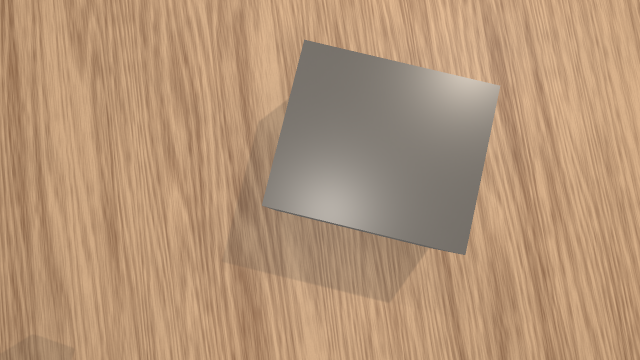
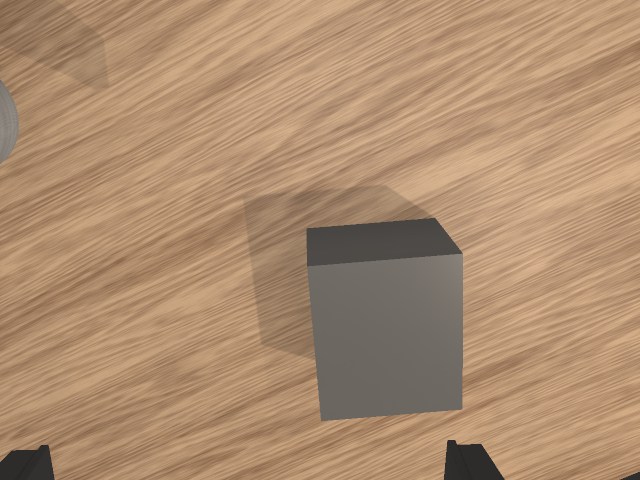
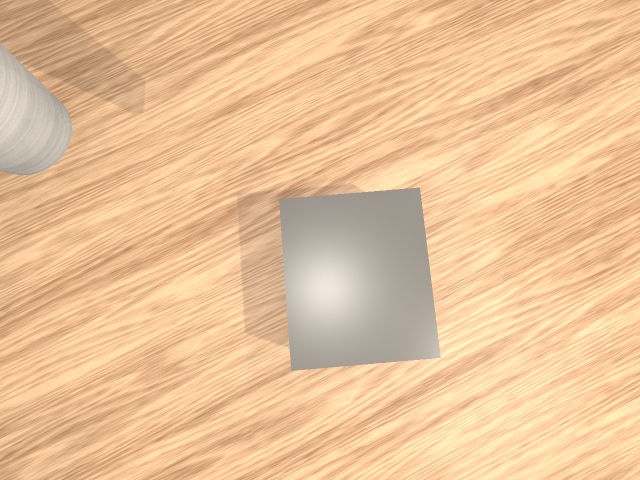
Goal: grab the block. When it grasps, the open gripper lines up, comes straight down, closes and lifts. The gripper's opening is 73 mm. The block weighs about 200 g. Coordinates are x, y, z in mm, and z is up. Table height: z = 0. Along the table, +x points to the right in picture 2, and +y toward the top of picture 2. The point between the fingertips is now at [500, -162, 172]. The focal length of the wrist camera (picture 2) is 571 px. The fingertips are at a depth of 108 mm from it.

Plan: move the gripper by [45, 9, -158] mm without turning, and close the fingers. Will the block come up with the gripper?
No

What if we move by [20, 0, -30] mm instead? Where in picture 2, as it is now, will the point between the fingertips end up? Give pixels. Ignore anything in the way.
[345, 383]

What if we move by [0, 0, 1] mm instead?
[251, 477]

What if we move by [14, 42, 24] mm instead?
[337, 336]

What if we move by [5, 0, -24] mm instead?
[284, 399]

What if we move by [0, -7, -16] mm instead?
[258, 451]

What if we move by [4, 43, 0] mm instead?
[265, 259]

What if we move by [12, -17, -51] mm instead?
[310, 395]
